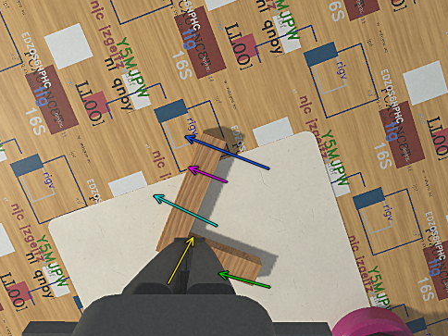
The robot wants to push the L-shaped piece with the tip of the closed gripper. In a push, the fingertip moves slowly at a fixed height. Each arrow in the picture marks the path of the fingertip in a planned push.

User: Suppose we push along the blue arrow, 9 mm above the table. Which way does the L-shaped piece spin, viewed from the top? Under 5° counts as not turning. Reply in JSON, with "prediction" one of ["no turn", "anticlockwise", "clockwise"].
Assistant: {"prediction": "anticlockwise"}
